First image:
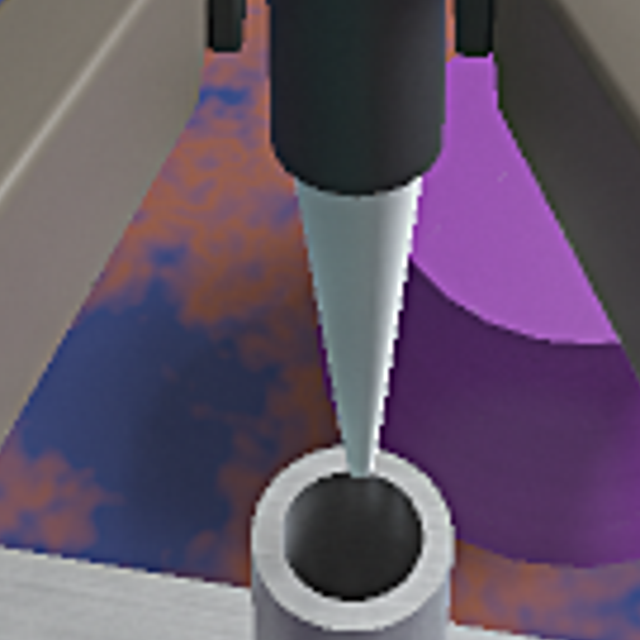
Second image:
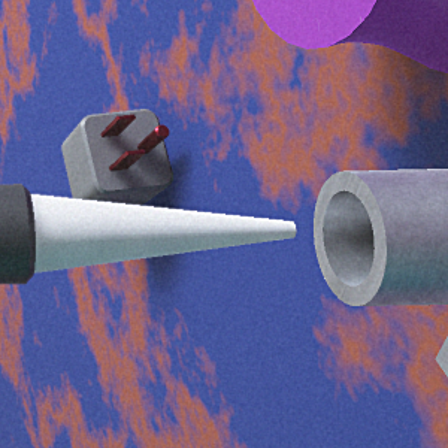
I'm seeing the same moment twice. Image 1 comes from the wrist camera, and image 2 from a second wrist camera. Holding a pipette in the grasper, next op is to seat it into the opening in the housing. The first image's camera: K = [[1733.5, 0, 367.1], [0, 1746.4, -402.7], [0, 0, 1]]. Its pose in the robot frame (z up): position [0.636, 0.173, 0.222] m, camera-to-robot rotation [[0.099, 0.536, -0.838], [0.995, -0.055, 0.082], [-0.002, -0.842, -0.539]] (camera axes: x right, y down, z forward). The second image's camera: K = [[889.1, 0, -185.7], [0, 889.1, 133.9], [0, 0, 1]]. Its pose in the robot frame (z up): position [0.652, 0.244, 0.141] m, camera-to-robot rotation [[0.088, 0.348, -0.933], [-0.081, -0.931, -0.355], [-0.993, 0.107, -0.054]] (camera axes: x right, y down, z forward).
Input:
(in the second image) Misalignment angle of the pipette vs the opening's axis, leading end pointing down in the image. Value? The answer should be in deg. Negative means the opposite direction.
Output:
0
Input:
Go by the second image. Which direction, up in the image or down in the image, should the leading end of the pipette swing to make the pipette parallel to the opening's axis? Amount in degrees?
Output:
0 degrees
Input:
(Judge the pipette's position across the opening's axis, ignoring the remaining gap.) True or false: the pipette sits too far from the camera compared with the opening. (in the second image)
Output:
True
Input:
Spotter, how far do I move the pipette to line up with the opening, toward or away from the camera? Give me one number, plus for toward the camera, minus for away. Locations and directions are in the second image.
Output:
+0.9 mm
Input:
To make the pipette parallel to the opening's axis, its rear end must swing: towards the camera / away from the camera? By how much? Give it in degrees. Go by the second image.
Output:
Towards, 3 degrees
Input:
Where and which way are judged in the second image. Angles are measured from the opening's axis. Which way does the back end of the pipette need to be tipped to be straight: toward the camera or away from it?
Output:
The back end needs to be tipped toward the camera.
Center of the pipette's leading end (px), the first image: (360, 468)
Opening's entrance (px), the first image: (352, 534)
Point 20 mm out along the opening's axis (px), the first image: (356, 380)
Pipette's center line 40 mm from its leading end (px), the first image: (357, 114)
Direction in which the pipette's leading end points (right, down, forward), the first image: [0.01, 0.93, 0.37]
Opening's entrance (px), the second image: (347, 238)
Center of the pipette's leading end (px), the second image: (292, 229)
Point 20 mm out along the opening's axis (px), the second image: (202, 241)
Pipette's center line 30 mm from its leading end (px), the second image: (77, 232)
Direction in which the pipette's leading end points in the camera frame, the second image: [0.99, -0.03, -0.11]
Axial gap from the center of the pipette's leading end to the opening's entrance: 7.0 mm
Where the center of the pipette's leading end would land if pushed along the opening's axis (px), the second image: (343, 228)
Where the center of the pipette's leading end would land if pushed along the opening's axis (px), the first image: (359, 519)
